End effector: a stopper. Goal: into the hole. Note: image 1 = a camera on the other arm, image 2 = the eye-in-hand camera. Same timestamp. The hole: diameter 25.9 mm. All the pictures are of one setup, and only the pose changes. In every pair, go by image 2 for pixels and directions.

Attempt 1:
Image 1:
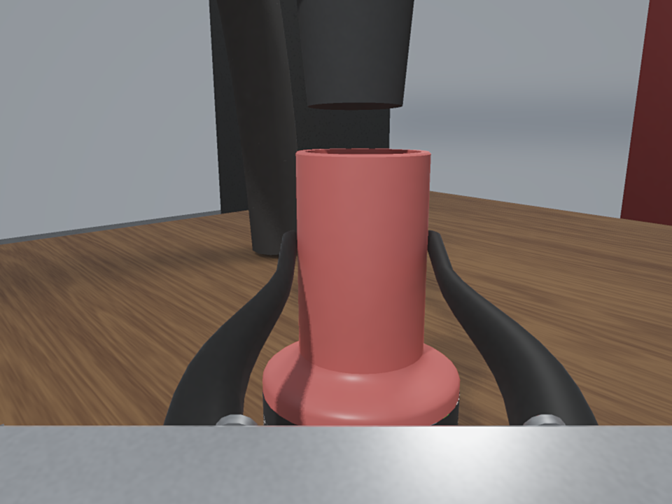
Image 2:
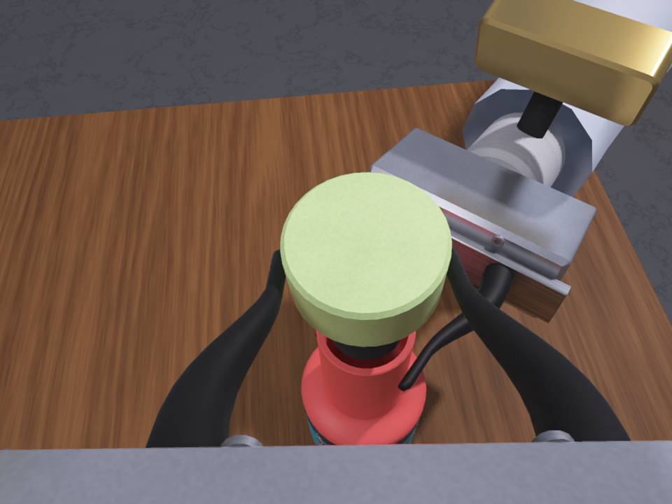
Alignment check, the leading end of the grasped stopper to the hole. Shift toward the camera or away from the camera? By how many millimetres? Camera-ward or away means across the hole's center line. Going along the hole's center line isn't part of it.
Away, 3 mm
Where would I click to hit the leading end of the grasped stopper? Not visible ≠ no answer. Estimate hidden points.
(366, 323)

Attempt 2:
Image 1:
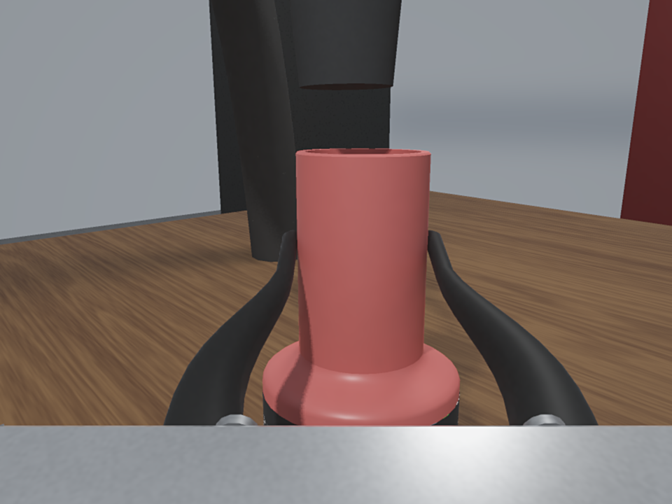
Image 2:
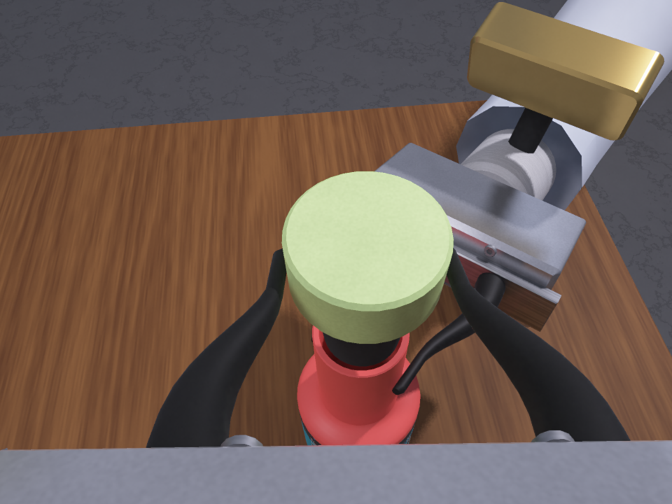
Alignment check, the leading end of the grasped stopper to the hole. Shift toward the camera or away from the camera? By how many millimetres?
Away, 7 mm
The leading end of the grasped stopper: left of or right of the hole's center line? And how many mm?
0 mm
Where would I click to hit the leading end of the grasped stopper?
(361, 330)
